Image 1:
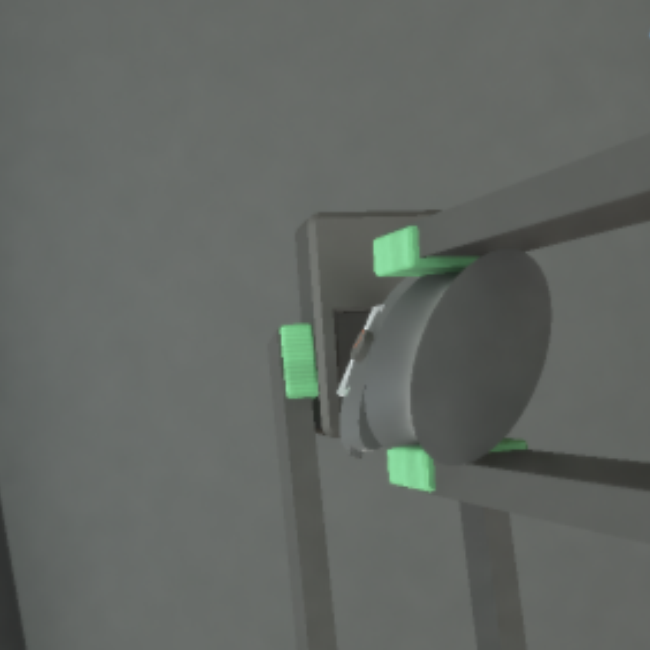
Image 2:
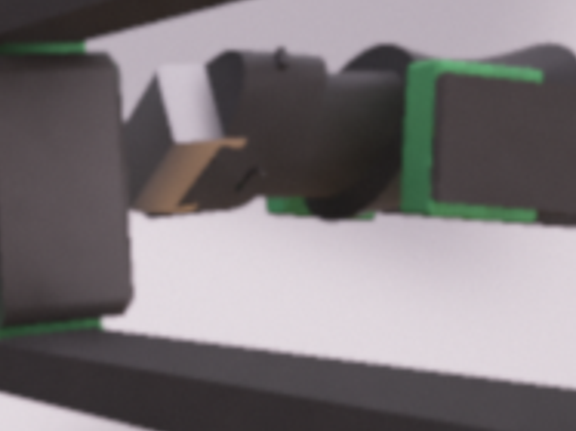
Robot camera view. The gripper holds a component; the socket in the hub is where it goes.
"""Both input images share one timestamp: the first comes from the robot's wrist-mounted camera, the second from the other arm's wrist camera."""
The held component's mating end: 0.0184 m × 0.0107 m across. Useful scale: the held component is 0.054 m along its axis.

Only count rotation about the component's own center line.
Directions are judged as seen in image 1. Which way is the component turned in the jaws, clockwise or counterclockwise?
Clockwise
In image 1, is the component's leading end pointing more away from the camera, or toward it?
Away
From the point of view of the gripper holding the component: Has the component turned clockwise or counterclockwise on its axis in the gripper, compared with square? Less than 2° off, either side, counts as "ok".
Clockwise
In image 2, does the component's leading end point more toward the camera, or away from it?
Toward
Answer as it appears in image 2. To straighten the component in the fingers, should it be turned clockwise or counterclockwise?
Clockwise
